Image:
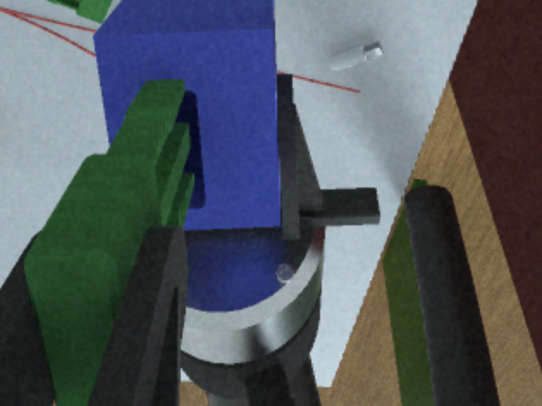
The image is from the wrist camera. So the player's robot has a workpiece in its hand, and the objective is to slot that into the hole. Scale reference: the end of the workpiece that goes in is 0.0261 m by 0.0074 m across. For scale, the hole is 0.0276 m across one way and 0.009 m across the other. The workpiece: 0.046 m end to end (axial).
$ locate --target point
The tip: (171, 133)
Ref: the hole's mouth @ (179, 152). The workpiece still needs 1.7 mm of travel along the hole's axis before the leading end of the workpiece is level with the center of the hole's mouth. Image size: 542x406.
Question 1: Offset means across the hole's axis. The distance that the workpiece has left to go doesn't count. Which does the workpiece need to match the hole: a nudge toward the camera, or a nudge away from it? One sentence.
It needs a nudge away from the camera.
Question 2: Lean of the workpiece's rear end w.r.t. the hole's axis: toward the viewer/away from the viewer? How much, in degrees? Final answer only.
away, 2 degrees
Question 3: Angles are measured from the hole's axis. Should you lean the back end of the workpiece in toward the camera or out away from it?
toward
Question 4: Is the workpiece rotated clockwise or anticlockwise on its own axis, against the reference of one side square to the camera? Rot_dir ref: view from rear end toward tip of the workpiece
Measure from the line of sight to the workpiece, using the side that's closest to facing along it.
anticlockwise
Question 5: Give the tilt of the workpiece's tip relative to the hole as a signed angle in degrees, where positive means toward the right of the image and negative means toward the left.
+2°
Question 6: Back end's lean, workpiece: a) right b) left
b
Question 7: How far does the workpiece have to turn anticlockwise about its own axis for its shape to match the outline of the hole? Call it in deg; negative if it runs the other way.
0
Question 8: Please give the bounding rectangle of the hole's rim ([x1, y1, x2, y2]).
[151, 90, 205, 209]
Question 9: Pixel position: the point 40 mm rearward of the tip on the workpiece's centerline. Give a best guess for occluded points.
(101, 311)
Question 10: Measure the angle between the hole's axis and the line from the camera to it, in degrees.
35 degrees
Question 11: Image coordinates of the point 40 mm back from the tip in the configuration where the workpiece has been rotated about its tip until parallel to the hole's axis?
(115, 307)
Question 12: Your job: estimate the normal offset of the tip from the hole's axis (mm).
5.5 mm
